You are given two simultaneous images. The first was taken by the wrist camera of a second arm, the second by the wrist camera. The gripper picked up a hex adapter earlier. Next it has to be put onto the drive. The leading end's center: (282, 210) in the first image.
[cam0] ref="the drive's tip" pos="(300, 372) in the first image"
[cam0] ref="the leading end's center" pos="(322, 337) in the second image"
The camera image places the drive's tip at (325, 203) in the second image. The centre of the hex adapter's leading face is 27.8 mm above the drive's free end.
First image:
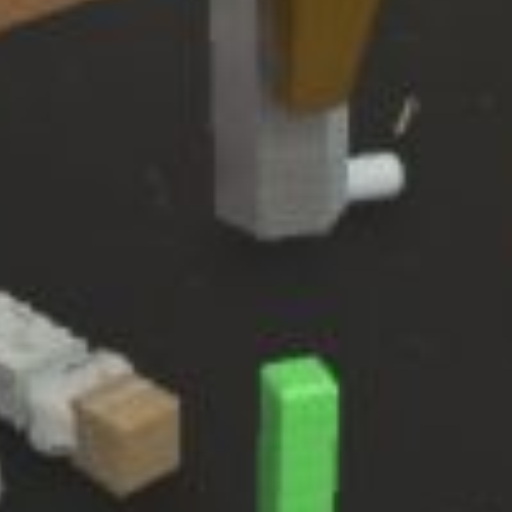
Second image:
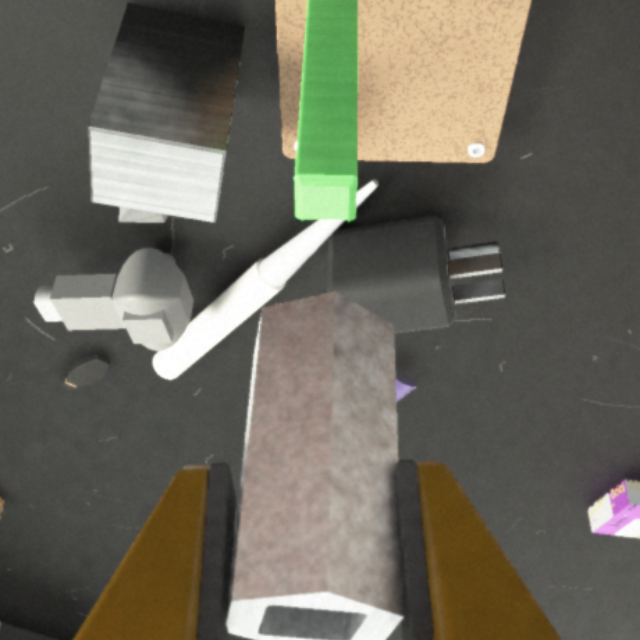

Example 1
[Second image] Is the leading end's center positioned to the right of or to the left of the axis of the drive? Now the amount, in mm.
right, 0.2 mm

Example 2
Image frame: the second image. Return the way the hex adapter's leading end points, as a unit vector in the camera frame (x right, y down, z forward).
[0.04, -0.78, 0.62]

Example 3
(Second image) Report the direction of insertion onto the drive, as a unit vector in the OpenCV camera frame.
[0.03, -0.81, 0.59]

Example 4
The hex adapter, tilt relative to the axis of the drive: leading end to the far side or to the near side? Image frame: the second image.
far side

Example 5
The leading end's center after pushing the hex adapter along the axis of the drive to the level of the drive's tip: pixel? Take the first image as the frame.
(277, 375)

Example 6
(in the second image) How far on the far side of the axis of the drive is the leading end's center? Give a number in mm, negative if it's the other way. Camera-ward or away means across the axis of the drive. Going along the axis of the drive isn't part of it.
-3.6

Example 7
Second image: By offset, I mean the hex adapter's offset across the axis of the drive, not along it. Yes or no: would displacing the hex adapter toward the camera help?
No

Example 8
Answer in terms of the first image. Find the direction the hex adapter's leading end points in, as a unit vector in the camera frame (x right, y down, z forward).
[0.01, 0.90, 0.44]

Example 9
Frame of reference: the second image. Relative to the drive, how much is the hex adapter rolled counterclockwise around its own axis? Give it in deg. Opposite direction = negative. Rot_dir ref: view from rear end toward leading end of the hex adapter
-9

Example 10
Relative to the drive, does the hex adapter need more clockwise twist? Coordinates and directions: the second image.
No.

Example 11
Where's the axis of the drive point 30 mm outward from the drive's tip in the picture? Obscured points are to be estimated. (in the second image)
(319, 366)

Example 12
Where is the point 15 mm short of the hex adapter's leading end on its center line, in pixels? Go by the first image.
(281, 113)

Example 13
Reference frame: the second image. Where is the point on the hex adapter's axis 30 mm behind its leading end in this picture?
(313, 565)

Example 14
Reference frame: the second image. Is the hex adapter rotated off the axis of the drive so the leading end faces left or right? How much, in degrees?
0 degrees

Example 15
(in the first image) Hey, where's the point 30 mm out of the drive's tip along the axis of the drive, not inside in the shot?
(306, 193)

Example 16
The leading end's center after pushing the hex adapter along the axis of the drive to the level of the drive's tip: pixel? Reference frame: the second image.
(327, 186)
